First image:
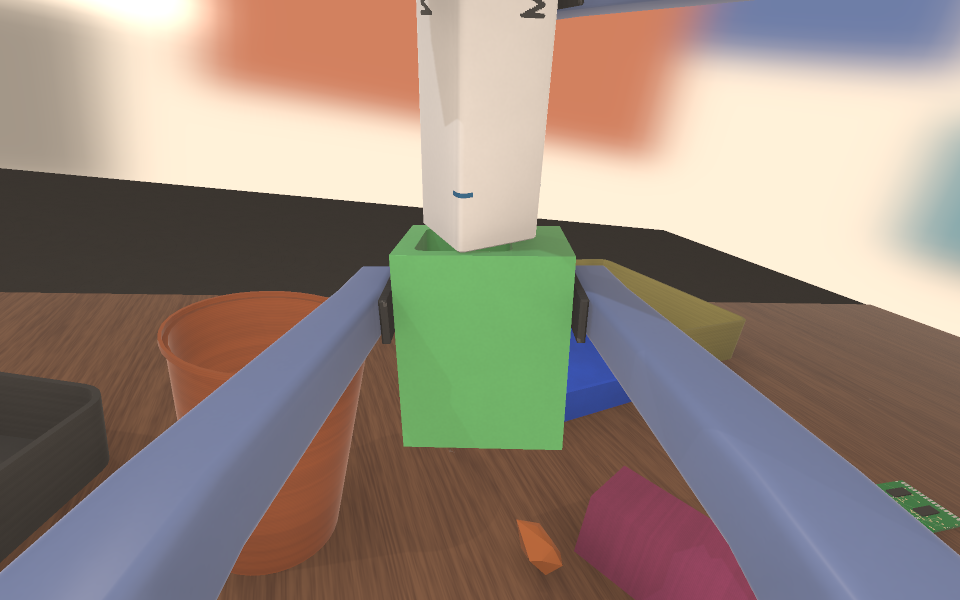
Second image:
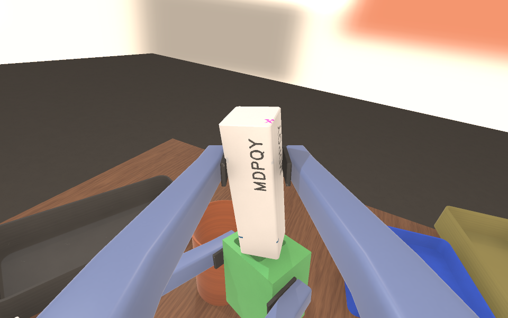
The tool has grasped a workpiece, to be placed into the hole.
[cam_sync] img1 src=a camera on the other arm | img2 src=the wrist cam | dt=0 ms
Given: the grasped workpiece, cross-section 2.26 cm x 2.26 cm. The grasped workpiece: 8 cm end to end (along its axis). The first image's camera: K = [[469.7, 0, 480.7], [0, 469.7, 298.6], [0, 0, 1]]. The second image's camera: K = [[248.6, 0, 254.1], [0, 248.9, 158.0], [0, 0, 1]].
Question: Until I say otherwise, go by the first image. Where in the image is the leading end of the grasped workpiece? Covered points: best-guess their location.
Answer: [478, 230]
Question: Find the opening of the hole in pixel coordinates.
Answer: [465, 238]
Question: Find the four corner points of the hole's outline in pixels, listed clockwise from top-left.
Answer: [427, 228], [510, 228], [512, 251], [412, 250]
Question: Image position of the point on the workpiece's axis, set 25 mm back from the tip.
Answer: [481, 131]
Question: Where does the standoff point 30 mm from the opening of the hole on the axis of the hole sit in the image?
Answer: [464, 117]
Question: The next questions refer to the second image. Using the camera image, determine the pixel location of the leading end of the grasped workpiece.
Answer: [263, 241]
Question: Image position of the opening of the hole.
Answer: [259, 241]
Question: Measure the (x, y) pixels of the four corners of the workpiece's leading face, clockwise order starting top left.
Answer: [251, 225], [284, 230], [278, 259], [241, 252]
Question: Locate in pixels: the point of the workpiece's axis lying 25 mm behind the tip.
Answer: [260, 210]
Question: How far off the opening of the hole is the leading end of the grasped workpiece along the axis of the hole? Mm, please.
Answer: 2 mm
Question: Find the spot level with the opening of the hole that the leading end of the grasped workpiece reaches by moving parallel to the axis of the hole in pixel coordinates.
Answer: [263, 244]
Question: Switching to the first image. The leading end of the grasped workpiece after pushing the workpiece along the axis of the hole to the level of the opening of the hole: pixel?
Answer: [478, 238]
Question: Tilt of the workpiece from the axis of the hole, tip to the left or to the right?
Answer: left
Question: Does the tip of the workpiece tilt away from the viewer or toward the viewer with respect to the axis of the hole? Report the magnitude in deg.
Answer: 9° away
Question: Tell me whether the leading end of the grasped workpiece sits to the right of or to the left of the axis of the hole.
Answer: right
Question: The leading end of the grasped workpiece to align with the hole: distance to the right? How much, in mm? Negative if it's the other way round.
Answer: -3
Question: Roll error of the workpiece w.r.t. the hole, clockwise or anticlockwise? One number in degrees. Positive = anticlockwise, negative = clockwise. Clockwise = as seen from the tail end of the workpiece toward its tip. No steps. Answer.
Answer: 31
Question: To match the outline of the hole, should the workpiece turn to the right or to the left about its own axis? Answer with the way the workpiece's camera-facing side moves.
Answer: left
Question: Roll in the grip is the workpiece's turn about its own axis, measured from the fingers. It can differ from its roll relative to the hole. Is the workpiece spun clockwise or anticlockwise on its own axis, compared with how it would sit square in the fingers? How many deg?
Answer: 16° clockwise
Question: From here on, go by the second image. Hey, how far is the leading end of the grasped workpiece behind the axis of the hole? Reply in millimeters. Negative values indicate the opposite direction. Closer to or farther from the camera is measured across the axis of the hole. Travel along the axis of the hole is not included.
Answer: -2
